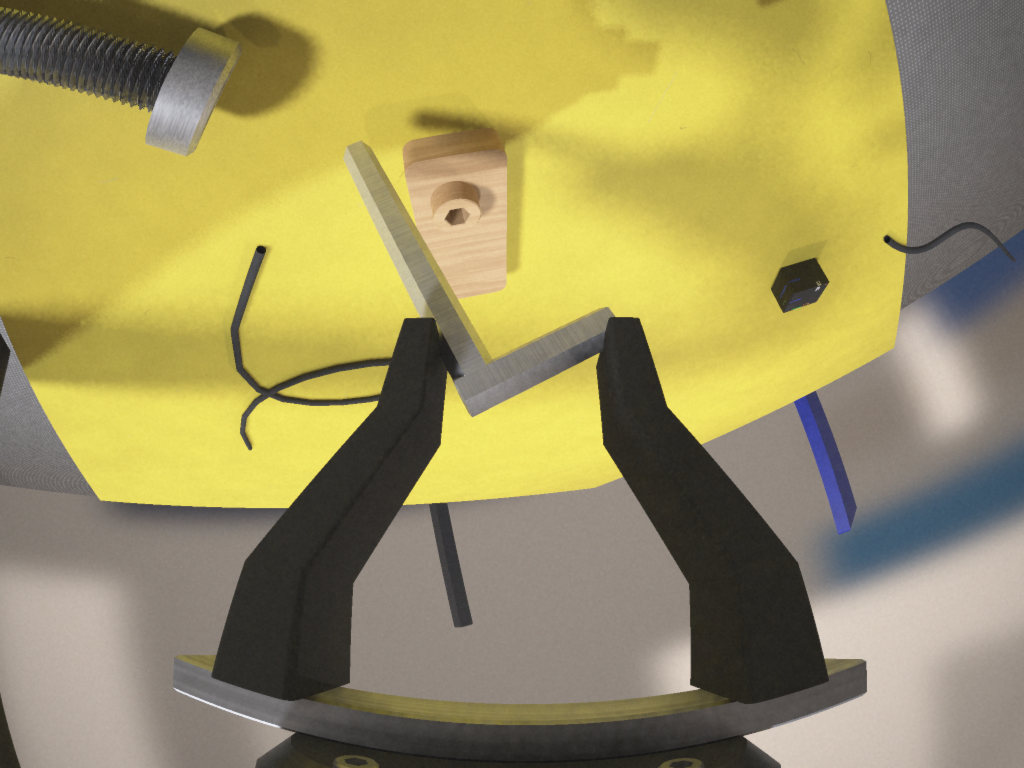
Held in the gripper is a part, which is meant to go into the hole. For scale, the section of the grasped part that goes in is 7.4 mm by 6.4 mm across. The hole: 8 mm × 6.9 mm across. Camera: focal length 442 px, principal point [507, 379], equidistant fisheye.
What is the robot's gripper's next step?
Swing the part's tail end 15 degrees left, pivoting on its tip. Shift the part 25.4 mm right and 31.7 mm away from the camera. Then slide it straight in.
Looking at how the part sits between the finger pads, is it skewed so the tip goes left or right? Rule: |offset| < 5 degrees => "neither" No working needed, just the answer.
Left
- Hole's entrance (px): [457, 217]
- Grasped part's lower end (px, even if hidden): [356, 152]
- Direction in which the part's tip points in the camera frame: [-0.47, -0.81, 0.34]
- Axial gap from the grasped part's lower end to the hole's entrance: 2.0 mm
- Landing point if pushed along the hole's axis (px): [356, 147]
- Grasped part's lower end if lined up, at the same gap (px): [458, 221]
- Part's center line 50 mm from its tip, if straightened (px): [360, 314]
